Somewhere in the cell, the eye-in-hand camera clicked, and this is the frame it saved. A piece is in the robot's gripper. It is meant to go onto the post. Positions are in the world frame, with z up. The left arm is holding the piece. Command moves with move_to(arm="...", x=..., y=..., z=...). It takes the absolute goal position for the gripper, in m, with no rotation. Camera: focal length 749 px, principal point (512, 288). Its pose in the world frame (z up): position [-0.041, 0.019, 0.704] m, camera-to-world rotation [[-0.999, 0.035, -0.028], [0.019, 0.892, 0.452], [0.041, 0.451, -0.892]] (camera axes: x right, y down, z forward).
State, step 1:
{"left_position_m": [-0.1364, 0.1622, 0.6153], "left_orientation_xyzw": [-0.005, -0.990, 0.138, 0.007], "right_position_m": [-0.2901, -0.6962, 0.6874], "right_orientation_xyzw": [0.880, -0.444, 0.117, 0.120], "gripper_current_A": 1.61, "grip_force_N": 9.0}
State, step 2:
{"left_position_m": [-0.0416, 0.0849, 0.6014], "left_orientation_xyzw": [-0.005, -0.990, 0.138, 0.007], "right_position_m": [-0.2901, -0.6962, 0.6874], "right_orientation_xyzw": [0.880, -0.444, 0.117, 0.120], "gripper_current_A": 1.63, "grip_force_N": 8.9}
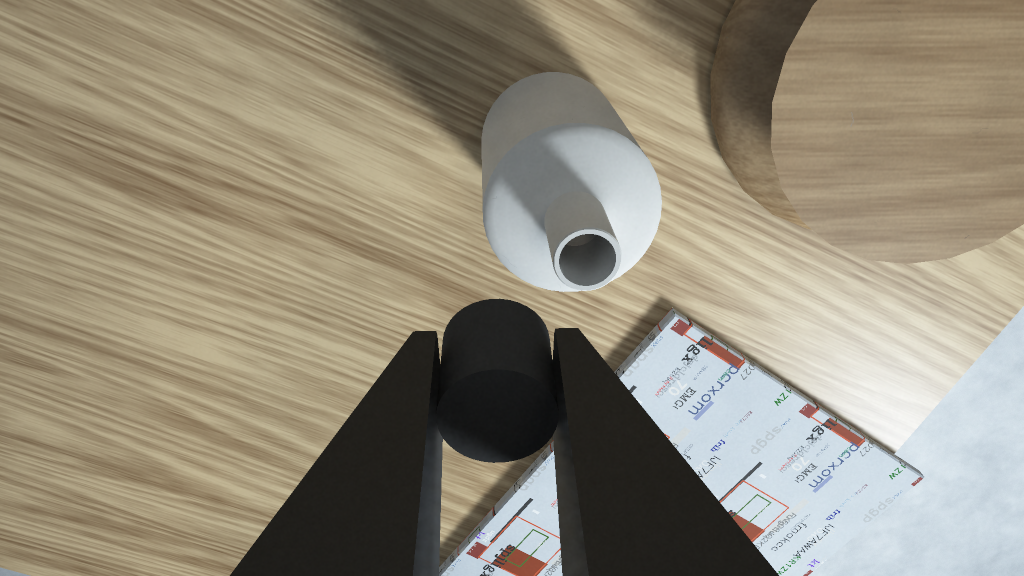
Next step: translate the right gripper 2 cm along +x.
move_to(arm="right", x=-0.2701, y=-0.6962, z=0.6874)

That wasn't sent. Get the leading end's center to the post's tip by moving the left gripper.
move_to(arm="left", x=-0.0586, y=0.0757, z=0.5891)
